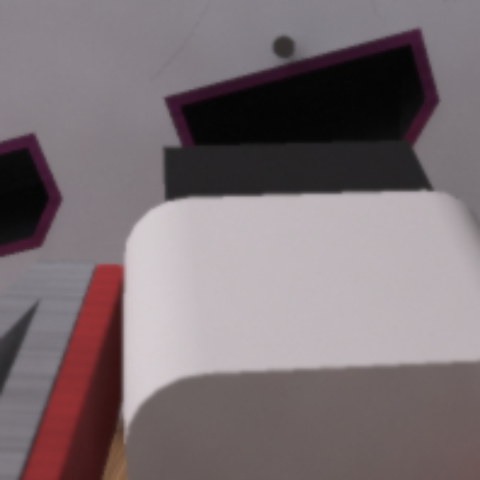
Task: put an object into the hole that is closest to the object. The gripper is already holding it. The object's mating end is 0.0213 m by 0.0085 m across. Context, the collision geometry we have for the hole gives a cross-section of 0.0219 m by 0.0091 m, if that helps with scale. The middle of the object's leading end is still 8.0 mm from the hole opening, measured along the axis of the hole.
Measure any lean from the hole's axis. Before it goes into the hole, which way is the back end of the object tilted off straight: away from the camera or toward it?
The back end is tilted 2° toward the camera.
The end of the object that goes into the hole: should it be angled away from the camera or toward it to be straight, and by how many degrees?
Toward the camera, 2°
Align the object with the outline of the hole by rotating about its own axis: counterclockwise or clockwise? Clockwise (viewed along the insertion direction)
counterclockwise
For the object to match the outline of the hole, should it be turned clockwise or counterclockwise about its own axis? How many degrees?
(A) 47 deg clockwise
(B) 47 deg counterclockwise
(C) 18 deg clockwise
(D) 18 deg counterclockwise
D
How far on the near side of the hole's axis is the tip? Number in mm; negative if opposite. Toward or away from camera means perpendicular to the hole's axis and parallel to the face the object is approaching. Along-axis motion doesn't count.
-3
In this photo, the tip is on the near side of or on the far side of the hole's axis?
far side
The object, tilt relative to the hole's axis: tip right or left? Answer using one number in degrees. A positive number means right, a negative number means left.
-10
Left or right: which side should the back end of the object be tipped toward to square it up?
Left
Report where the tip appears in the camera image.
x=286, y=187
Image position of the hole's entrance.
x=307, y=120
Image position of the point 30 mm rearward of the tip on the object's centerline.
x=333, y=370
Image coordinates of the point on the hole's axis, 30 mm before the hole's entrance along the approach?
x=283, y=277
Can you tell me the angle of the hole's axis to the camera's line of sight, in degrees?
22 deg
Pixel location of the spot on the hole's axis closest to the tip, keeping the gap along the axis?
x=302, y=154
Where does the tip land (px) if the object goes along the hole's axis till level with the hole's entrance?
x=292, y=151
